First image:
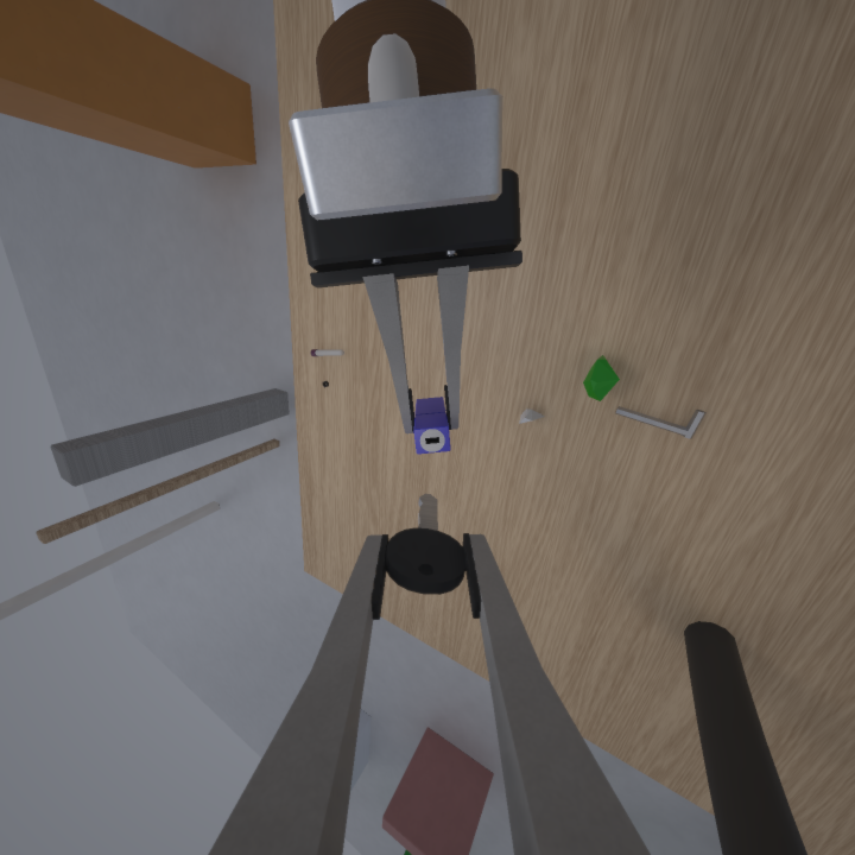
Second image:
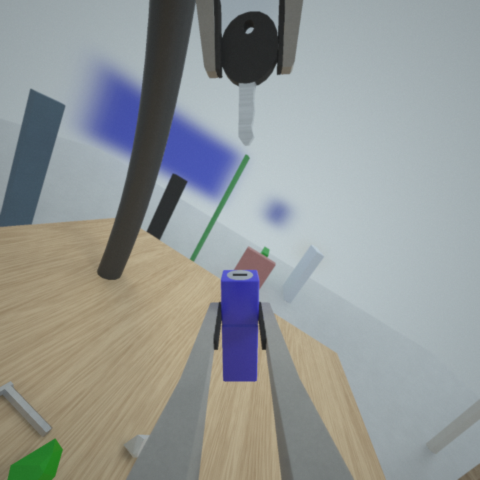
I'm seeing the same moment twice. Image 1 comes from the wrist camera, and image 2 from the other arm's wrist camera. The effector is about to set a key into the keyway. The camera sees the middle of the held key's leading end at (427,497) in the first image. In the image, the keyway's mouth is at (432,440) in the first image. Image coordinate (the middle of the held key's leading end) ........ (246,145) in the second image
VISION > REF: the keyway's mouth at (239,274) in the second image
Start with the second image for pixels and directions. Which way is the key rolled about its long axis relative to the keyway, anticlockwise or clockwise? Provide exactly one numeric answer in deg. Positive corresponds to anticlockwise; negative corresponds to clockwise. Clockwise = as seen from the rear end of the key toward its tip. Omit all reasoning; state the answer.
-14.0
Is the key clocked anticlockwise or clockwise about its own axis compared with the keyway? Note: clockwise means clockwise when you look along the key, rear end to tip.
Clockwise
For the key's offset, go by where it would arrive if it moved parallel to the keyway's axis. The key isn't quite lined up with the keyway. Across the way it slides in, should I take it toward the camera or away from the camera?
away
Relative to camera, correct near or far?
Far
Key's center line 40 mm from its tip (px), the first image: (425,580)
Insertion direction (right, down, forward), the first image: [-0.01, -0.35, 0.94]
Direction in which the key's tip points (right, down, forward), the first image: [0.01, -0.33, 0.94]
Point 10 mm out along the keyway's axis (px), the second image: (239,254)
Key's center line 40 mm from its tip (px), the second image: (249,24)
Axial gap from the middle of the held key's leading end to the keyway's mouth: 57.2 mm
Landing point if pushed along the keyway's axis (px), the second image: (245,276)
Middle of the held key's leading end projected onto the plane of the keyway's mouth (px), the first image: (426,436)
